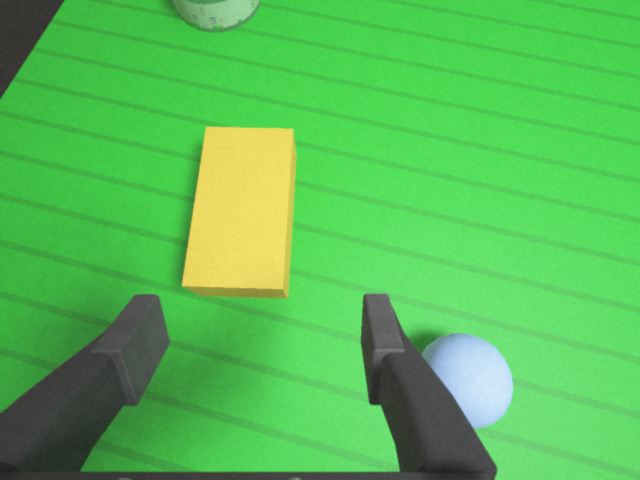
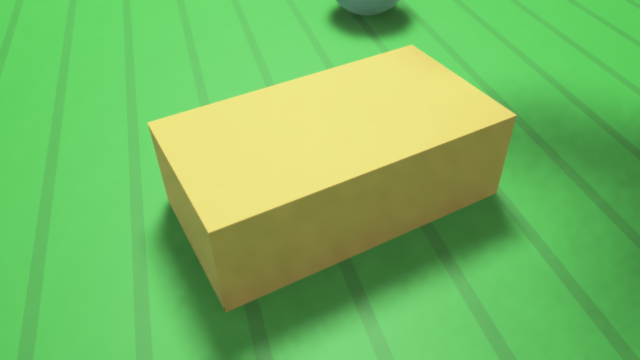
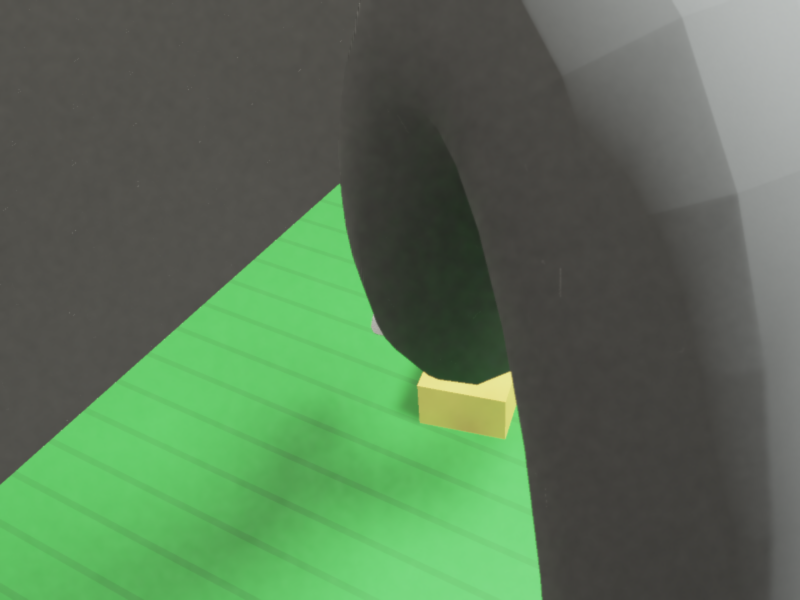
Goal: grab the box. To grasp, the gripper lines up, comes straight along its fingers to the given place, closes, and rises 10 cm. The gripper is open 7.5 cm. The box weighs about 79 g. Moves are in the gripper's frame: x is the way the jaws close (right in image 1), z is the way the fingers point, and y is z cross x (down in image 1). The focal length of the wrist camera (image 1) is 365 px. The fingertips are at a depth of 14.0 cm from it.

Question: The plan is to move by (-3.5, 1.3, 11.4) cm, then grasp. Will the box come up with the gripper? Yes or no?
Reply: Yes
